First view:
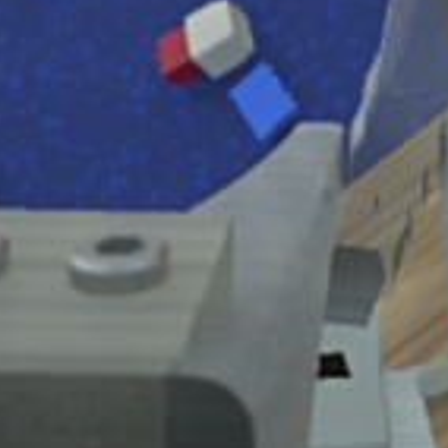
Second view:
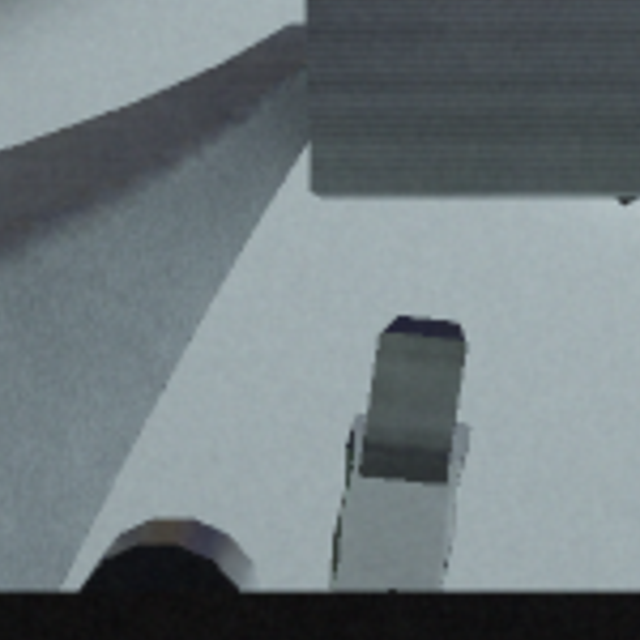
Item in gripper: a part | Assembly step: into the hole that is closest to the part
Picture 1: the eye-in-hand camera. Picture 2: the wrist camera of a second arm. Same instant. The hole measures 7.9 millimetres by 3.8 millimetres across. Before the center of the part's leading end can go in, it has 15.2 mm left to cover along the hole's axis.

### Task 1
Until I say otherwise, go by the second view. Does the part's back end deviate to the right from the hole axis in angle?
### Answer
no
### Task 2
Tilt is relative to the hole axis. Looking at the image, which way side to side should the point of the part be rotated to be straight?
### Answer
Left
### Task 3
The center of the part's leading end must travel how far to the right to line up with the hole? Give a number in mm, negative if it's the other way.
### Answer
2.0
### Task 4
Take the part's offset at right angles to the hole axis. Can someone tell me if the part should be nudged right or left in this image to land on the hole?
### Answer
It should be nudged right.
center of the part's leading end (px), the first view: (338, 312)
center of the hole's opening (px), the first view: (323, 366)
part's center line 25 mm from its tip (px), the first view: (377, 202)
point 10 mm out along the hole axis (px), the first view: (323, 329)
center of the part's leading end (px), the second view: (426, 327)
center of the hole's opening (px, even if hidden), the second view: (446, 150)
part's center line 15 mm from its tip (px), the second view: (401, 494)
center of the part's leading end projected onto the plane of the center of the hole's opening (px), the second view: (423, 153)
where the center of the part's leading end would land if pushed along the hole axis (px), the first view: (337, 369)
